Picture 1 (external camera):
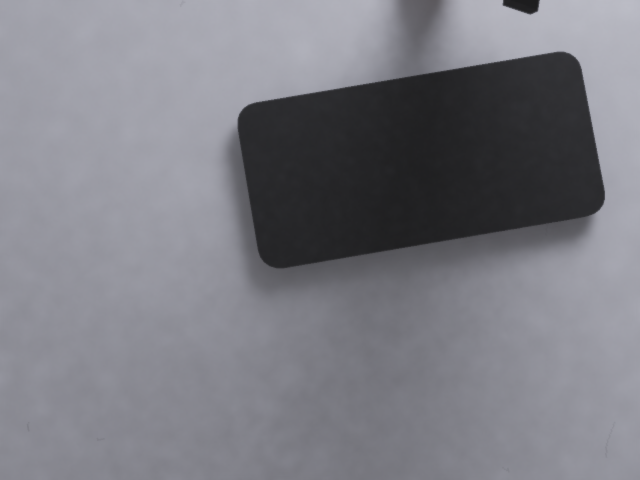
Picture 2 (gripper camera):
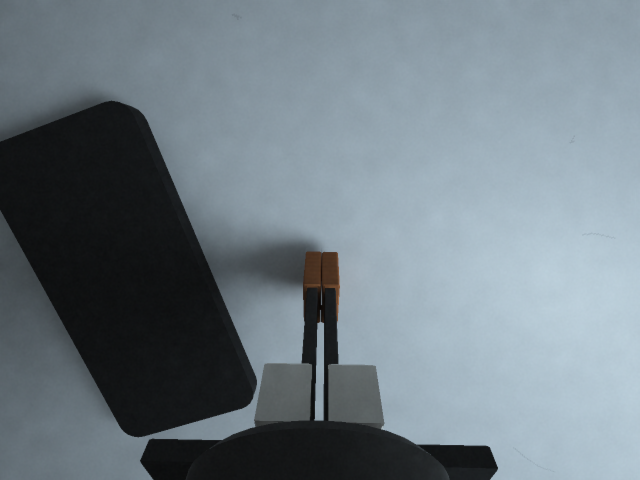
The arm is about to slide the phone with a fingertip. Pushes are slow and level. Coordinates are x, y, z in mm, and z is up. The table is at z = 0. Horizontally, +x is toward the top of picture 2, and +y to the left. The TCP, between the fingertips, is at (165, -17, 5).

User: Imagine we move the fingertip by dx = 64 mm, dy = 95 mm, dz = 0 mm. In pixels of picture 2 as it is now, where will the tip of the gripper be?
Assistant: (116, 136)

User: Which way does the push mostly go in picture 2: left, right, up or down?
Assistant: left

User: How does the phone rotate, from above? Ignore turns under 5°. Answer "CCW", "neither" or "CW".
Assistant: CCW
